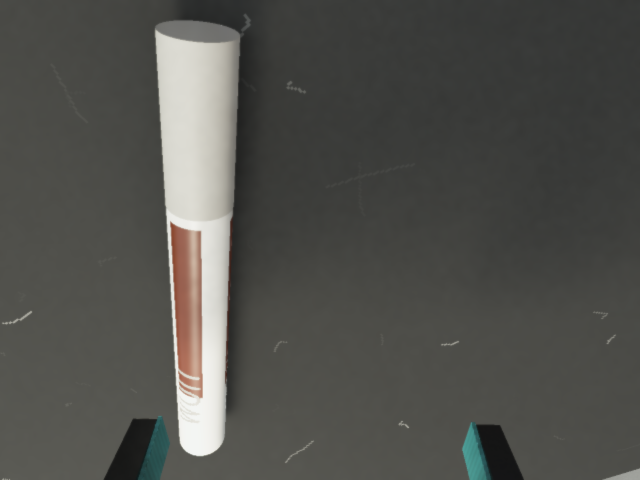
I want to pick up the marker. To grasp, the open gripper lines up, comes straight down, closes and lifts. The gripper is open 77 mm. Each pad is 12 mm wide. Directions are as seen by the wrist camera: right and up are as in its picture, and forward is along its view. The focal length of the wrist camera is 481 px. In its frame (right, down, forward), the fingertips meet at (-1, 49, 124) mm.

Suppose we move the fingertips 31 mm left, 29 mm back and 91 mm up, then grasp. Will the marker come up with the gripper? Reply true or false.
true
